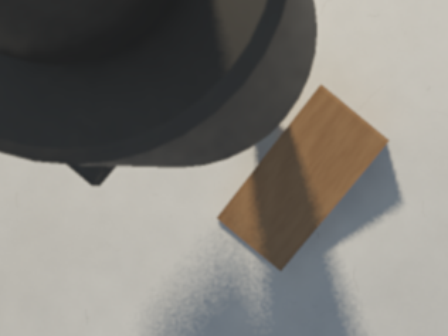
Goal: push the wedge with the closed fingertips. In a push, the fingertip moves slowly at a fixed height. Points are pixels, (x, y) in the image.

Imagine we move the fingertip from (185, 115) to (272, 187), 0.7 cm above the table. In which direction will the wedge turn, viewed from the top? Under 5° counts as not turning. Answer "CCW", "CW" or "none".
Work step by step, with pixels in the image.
In the image, it goes mostly right.
The center of mass is at (314, 163).
The push's line passes below the center of mass.
Pushing right, below the center of mass, turns it counterclockwise.
Answer: CCW
